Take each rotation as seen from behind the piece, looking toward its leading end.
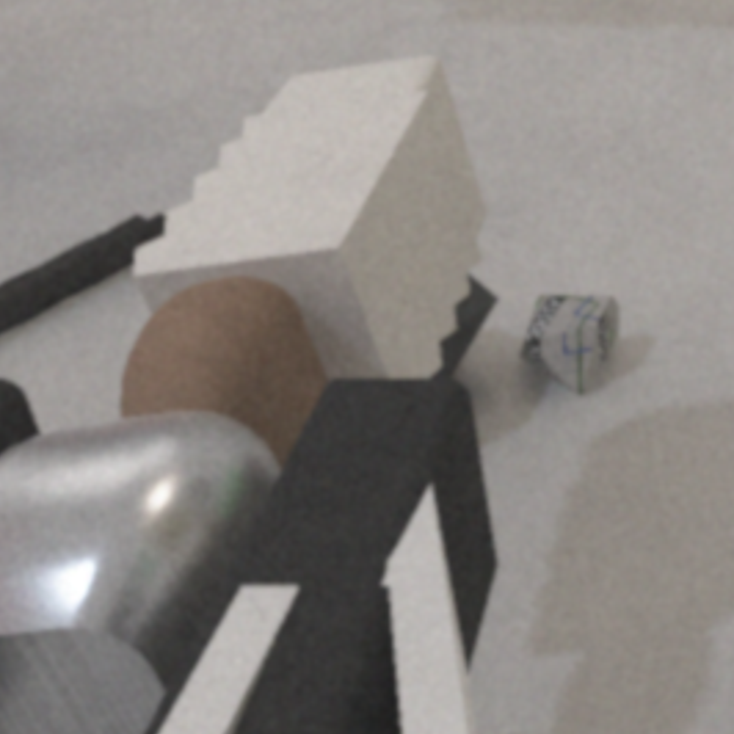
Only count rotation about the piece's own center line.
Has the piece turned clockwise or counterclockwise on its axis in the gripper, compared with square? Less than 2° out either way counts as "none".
counterclockwise
